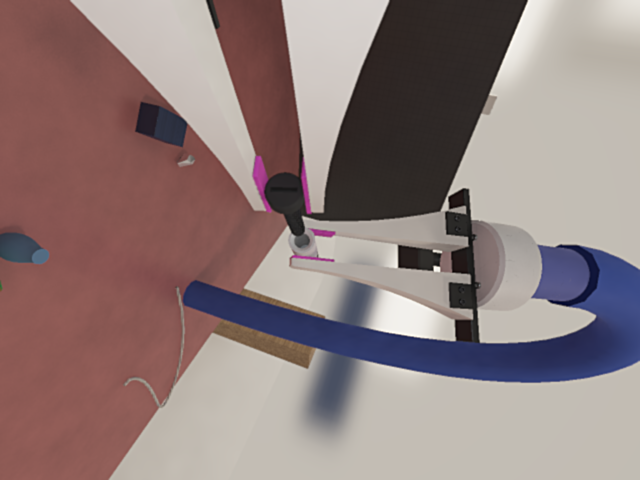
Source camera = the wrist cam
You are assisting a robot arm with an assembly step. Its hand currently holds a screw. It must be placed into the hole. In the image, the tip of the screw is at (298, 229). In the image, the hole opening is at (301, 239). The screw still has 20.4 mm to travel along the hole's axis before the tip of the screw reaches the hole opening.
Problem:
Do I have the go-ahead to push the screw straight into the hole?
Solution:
Yes. It's lined up and straight, so push it straight in.
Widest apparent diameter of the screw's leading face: 14 px
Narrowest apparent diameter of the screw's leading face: 14 px
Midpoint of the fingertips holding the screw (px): (290, 204)
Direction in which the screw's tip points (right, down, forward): [0.04, 0.24, 0.97]
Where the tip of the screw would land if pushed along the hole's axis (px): (301, 239)
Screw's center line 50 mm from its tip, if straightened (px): (283, 190)
